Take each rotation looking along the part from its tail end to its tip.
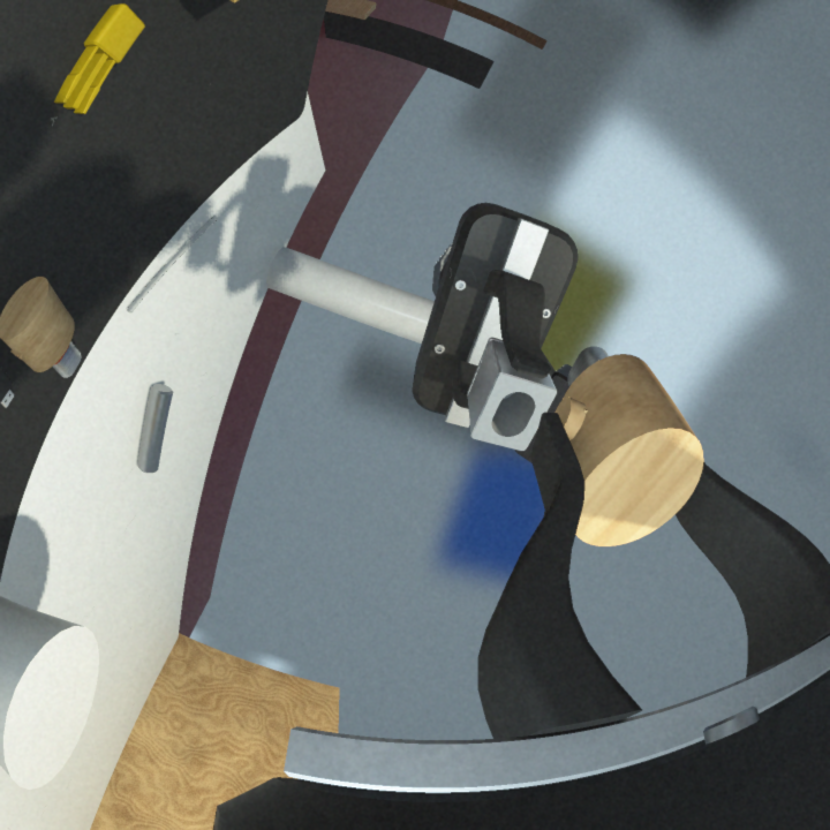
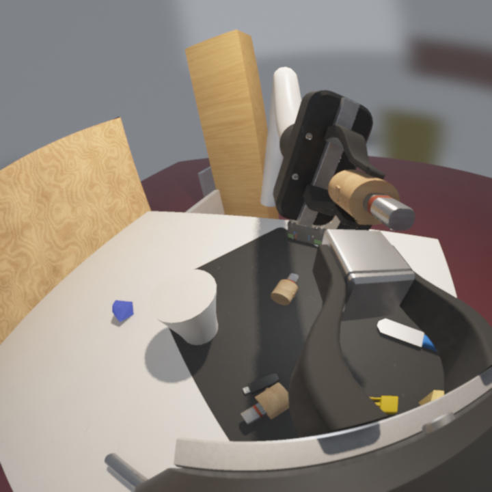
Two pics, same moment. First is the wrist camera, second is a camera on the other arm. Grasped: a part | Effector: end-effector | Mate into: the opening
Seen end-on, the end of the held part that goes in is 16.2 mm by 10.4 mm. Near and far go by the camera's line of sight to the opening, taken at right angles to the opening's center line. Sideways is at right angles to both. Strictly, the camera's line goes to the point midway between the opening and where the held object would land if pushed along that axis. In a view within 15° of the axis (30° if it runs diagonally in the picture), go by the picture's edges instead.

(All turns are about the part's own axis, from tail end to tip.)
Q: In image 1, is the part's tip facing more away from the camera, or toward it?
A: away
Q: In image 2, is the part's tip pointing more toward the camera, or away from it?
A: toward
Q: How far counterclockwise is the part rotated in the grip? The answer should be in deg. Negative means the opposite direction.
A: -16
